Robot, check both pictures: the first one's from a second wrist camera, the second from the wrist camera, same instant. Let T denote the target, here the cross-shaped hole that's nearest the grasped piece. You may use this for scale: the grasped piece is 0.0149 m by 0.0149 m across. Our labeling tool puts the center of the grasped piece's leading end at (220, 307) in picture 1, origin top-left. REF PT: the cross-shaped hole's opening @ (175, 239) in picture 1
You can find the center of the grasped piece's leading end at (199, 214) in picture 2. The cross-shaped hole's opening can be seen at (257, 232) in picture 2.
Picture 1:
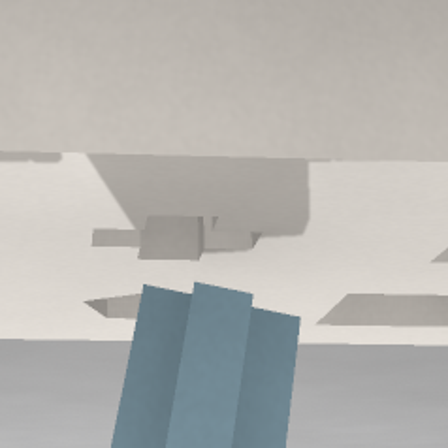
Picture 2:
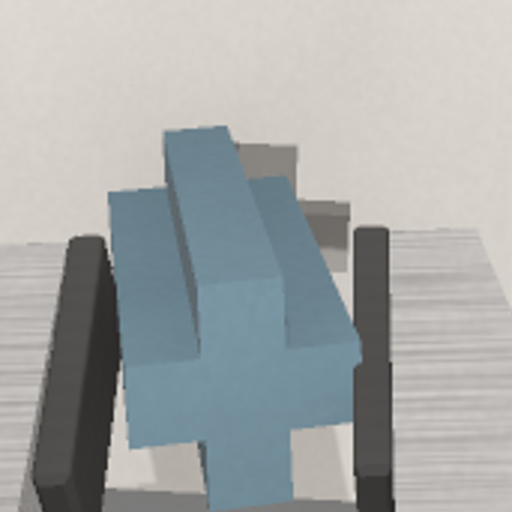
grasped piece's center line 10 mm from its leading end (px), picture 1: (202, 420)
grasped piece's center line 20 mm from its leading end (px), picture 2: (222, 304)
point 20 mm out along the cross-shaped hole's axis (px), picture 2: (235, 319)
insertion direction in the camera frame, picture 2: [0.02, -0.11, 0.99]
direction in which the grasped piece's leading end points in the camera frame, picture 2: [-0.18, -0.12, 0.98]
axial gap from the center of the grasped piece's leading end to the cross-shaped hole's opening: 5.5 mm
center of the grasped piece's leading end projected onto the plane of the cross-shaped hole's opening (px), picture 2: (207, 194)
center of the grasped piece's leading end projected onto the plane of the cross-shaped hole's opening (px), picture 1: (218, 248)

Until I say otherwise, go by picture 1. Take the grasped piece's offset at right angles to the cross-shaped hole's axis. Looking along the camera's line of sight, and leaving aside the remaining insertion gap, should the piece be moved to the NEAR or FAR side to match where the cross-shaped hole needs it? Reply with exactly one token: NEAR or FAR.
NEAR

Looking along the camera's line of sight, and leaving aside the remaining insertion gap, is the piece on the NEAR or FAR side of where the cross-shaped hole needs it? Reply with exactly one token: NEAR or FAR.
FAR

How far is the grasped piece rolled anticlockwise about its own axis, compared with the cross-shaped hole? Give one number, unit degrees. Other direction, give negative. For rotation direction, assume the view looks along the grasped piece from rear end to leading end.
+5

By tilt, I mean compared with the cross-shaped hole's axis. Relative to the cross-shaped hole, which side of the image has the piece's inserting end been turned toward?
Right

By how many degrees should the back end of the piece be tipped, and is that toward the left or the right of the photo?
11°, toward the right.

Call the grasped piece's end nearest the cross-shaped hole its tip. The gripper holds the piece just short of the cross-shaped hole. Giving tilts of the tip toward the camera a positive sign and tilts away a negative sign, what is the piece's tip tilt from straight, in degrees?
-2°

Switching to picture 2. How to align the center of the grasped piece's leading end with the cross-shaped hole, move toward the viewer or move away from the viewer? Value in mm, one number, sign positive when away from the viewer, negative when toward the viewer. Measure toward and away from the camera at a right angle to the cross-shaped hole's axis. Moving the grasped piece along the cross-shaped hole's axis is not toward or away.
+1.9

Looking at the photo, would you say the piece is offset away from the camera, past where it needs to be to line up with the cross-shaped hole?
No

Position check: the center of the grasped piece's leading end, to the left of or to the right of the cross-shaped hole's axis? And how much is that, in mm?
5.2 mm left

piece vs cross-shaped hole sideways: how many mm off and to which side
5.2 mm, left
